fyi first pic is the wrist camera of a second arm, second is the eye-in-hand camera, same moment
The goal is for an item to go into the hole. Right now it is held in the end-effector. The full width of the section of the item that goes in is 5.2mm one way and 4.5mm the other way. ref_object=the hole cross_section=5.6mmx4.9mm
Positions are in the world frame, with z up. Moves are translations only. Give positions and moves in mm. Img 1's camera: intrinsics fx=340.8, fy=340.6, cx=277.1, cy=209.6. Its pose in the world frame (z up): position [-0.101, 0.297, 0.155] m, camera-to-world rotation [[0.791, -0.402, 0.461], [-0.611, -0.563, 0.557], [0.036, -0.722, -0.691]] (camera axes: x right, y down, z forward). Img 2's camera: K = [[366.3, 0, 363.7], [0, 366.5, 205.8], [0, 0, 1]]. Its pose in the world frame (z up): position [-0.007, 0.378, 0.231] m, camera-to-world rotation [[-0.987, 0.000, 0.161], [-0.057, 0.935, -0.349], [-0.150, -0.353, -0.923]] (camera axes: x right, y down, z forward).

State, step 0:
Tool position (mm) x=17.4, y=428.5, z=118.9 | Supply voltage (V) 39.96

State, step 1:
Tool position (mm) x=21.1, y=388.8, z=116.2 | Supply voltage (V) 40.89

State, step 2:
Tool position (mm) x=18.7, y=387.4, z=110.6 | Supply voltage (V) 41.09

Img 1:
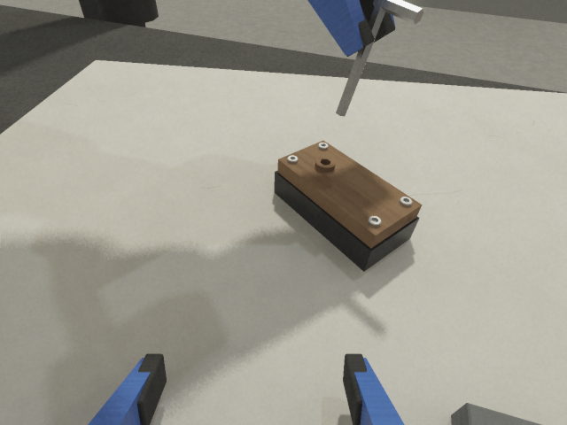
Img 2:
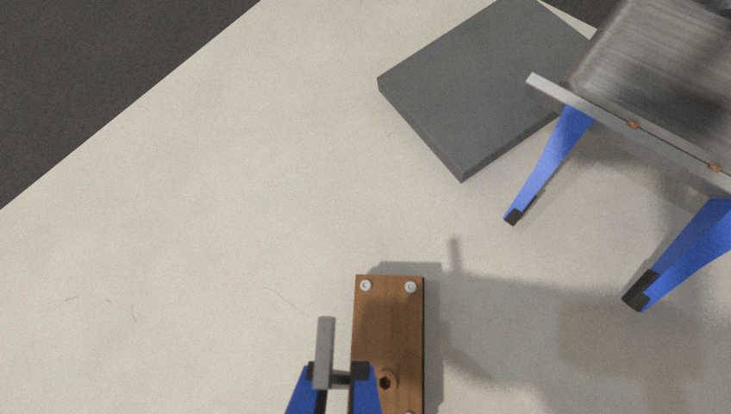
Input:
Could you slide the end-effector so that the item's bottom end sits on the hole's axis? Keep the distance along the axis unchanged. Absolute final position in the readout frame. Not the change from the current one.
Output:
x=16.6, y=389.9, z=110.6
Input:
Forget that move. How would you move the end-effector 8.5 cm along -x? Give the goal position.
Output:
x=-66.3, y=387.4, z=110.6
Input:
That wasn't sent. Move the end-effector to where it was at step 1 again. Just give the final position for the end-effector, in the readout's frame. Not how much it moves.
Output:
x=21.1, y=388.8, z=116.2
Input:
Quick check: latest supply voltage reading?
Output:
41.09 V
